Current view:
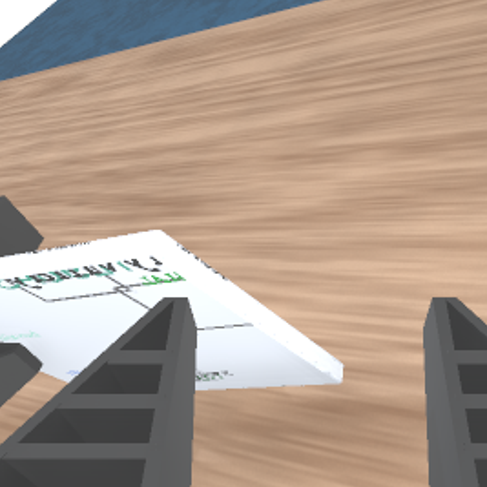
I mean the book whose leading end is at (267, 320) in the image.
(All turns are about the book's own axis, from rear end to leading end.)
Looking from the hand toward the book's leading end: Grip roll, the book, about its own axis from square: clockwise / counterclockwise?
Clockwise
